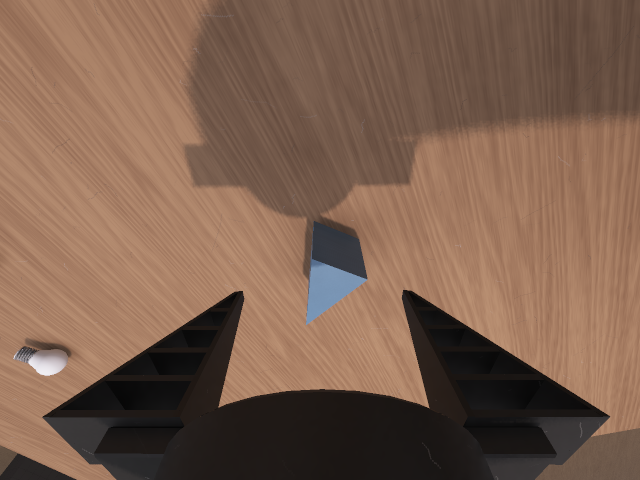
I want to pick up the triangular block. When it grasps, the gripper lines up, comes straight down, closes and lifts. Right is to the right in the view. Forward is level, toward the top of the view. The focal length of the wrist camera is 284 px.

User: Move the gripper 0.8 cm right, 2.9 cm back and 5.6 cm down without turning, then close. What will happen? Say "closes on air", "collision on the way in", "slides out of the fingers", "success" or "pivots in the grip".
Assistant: success

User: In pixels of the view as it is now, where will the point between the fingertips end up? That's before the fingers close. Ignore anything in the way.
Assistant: [335, 267]

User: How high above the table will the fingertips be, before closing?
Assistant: 2.7 cm
